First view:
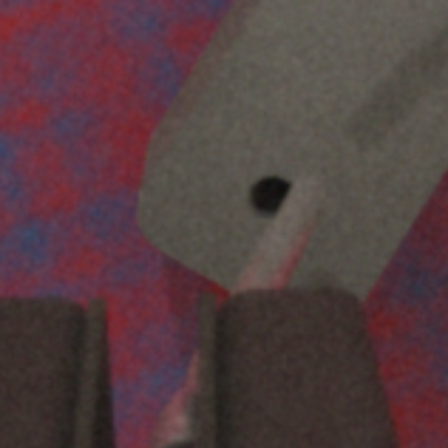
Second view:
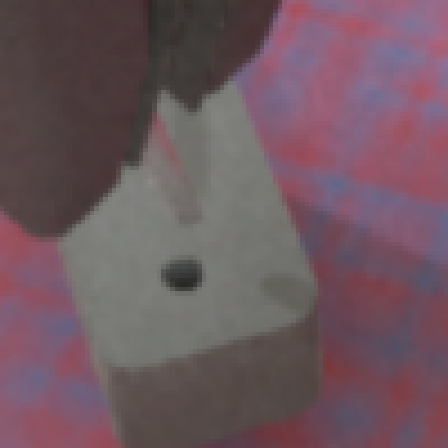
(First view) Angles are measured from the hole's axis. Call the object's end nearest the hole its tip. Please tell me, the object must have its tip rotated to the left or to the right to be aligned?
To the left.
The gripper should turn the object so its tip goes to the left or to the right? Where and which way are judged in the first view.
So the tip goes to the left.
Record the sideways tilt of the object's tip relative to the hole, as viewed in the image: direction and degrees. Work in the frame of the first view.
Right, 15°
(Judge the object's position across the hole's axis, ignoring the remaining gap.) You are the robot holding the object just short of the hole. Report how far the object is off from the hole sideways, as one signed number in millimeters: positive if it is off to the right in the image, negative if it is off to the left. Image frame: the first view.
+3.2 mm
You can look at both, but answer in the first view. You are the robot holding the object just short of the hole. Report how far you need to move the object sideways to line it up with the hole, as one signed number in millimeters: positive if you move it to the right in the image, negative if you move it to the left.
-3.2 mm
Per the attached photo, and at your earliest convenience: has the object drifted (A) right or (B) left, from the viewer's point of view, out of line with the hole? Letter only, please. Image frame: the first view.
A
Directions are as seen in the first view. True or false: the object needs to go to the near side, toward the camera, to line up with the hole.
False
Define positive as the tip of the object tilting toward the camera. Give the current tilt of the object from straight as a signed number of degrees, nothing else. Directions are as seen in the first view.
4
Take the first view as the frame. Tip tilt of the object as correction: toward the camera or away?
As correction, the tip should be tilted 4° away from the camera.
